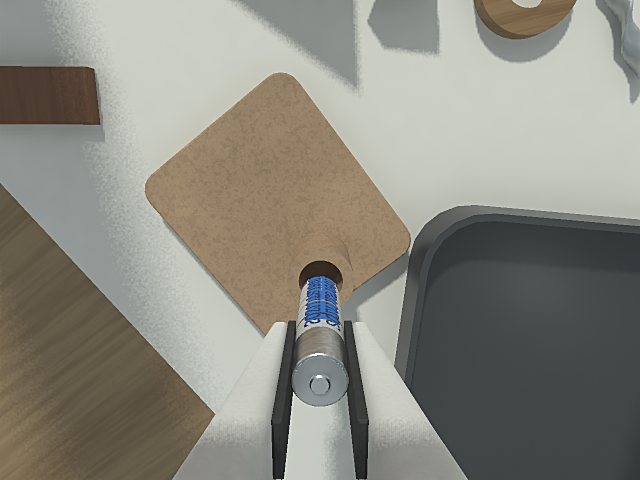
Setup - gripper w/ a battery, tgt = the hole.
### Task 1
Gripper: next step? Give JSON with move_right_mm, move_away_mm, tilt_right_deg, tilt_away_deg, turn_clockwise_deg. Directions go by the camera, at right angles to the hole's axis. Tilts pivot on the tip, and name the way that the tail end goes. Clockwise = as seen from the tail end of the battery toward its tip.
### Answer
{"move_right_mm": 0.2, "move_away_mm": -0.2, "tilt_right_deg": 0, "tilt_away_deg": 0, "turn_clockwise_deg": 0}
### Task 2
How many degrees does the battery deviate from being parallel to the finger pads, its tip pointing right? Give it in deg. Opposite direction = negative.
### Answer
0
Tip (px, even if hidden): [319, 293]
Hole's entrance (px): [320, 281]
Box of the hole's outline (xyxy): [298, 260, 342, 302]
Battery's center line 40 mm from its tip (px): [319, 369]
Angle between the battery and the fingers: 0°
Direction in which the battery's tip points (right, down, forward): [0.00, -0.23, 0.97]
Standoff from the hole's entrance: 9.7 mm
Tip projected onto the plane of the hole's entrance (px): [320, 282]
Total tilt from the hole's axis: 0°
